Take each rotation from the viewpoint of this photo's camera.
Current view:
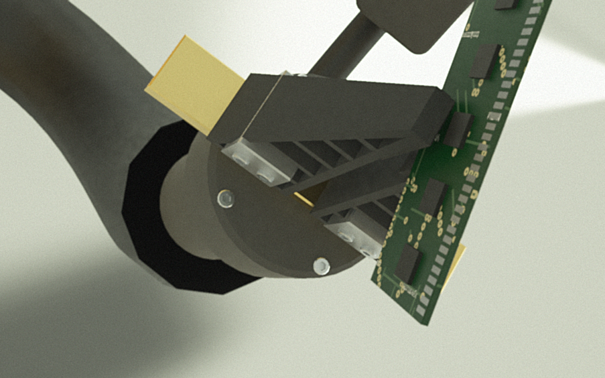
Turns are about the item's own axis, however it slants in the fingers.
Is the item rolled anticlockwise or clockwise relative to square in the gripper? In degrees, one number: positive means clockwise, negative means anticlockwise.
-17
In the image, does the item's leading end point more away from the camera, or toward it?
toward
